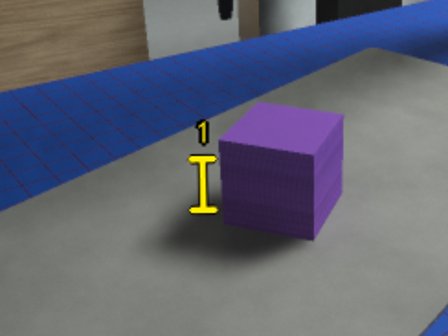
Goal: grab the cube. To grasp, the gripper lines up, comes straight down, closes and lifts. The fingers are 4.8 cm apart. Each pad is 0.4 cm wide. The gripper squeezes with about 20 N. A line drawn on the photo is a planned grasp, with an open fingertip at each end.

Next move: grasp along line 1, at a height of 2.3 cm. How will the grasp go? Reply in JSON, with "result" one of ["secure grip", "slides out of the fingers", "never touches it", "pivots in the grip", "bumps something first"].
{"result": "never touches it"}
